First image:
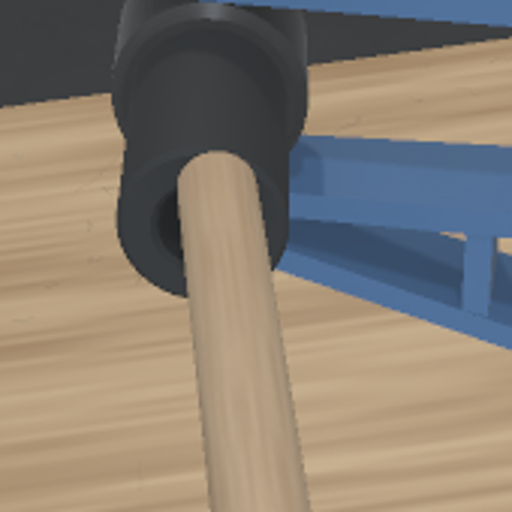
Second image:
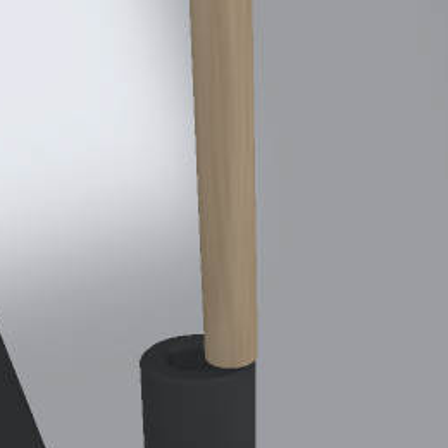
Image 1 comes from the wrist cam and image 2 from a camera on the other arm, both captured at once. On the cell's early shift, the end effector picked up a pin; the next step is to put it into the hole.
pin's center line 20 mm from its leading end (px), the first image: x=241, y=369
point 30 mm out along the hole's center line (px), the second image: x=189, y=24
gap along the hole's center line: 1 mm
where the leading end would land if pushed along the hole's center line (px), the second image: x=231, y=360
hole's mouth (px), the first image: x=202, y=229
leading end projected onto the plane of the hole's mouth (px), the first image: x=217, y=183
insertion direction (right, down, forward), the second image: [0.01, 0.85, 0.53]
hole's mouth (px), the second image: x=197, y=356

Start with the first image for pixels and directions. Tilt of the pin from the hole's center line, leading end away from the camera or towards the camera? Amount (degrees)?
1° towards

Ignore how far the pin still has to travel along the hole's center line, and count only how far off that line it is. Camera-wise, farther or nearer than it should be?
Nearer
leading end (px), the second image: x=231, y=354
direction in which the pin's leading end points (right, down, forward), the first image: [-0.14, -0.67, 0.73]
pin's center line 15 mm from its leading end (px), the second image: x=226, y=204
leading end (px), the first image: x=216, y=188

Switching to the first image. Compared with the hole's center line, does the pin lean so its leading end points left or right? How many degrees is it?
5° left

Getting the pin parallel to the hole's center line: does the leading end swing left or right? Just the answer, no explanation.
right
